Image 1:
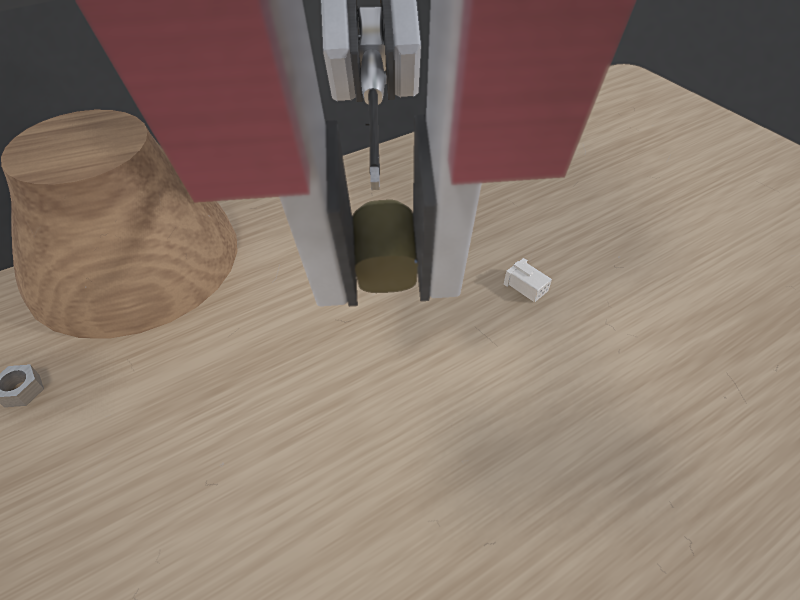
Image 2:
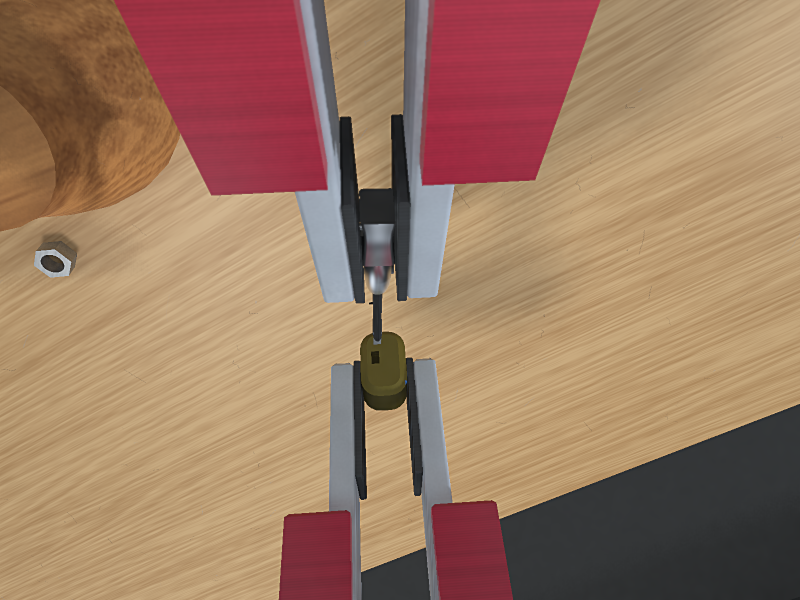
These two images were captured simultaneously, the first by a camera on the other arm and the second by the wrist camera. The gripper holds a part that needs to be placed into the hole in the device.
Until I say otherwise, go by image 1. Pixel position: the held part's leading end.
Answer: (375, 186)

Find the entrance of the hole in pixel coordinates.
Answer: (373, 221)

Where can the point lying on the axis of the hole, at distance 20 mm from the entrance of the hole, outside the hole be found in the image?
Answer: (369, 156)

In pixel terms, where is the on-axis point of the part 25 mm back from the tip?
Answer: (373, 111)

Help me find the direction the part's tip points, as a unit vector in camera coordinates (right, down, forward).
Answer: [0.04, 0.93, -0.36]

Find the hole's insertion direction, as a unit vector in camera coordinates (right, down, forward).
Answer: [0.08, 0.94, -0.34]

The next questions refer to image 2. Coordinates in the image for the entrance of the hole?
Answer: (375, 357)

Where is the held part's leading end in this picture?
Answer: (377, 338)

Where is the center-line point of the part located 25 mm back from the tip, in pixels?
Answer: (377, 294)

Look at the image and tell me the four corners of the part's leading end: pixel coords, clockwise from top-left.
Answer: (373, 332), (380, 332), (381, 344), (373, 344)

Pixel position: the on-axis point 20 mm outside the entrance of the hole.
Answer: (372, 328)

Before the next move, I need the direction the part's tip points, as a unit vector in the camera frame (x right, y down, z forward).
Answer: [-0.04, 0.53, 0.84]

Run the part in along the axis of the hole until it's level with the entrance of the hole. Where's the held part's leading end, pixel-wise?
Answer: (378, 354)

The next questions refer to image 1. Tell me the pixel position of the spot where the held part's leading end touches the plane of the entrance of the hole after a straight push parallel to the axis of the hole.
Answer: (377, 222)

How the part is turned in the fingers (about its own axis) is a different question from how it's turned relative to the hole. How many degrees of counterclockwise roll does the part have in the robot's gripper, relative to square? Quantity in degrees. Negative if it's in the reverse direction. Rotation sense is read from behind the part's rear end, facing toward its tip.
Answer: 0

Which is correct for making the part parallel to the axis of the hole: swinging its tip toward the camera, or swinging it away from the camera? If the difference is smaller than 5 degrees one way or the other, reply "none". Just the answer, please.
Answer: none

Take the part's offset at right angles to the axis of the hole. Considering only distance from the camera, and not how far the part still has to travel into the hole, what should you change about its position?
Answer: Move it closer to the camera

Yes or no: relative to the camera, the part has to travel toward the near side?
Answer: Yes

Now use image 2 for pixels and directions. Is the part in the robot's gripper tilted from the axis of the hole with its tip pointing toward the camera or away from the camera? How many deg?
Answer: toward, 1 degree

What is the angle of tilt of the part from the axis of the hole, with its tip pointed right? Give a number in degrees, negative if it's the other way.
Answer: -2

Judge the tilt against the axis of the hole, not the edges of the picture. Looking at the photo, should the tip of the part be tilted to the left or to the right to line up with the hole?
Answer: To the right.
